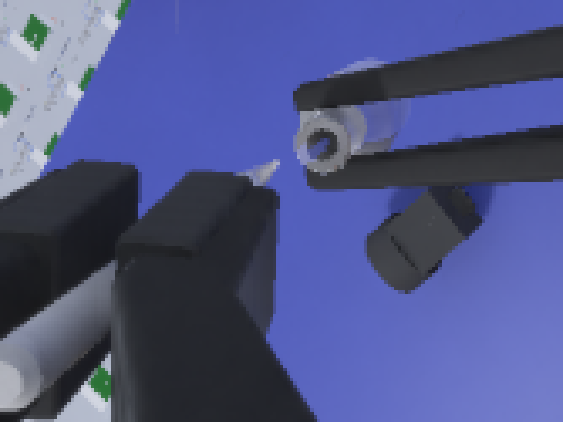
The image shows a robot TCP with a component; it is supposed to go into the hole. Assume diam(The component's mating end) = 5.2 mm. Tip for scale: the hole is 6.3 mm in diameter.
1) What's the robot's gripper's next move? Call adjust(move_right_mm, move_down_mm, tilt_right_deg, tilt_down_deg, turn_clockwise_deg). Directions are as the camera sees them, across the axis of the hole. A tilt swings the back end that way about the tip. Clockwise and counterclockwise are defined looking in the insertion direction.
adjust(7.9, -2.6, 0, 0, 0)
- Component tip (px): (276, 162)
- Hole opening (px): (322, 145)
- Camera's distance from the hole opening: 16.0 cm
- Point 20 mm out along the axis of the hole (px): (298, 166)
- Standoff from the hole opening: 3.5 mm
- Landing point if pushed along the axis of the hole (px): (281, 158)
